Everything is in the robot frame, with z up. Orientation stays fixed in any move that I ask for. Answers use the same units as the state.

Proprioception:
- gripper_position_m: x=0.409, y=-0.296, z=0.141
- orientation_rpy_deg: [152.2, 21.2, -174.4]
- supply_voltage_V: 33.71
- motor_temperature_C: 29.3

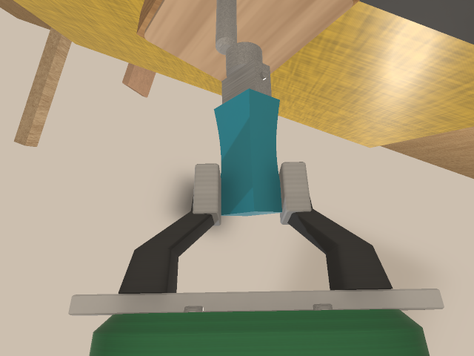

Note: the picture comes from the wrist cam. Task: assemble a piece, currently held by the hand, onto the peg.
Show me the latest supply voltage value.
33.71 V
